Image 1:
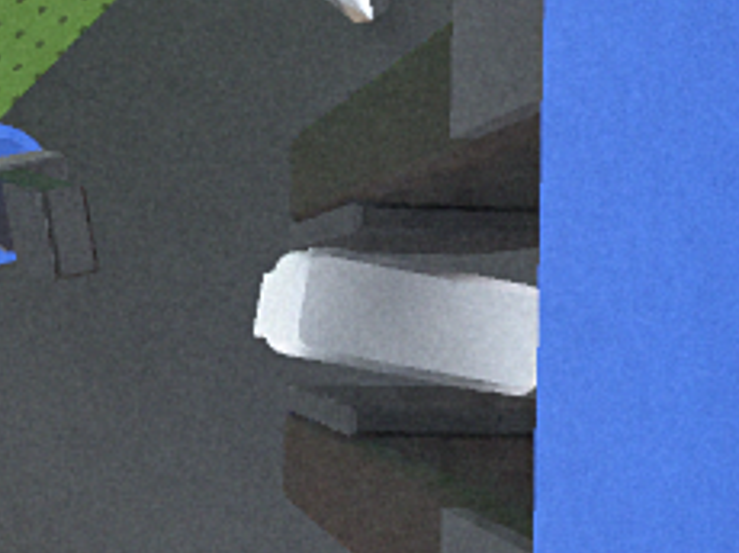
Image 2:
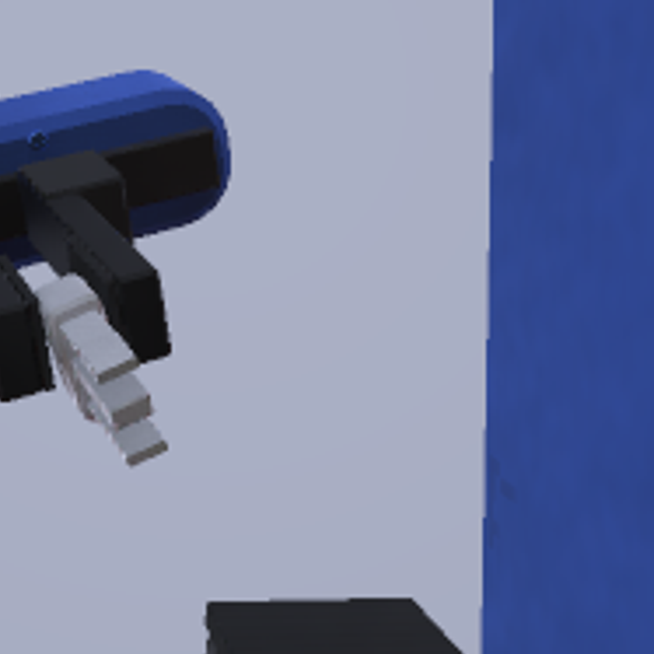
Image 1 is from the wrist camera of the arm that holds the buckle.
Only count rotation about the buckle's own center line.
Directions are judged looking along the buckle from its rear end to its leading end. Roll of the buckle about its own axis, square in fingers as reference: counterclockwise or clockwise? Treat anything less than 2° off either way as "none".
clockwise
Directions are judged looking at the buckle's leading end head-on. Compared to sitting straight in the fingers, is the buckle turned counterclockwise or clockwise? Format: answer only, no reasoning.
counterclockwise
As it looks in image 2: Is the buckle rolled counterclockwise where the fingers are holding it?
yes
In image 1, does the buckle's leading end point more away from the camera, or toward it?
away
